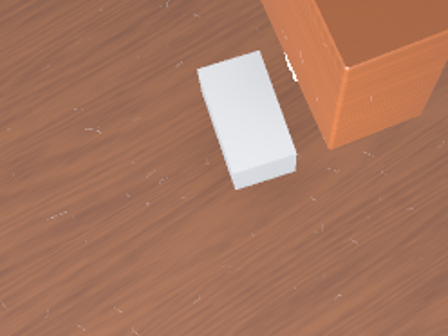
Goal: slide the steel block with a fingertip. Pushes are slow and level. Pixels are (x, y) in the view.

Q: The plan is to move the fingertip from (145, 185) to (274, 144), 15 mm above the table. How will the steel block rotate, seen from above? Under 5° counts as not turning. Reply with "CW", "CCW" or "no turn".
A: CCW
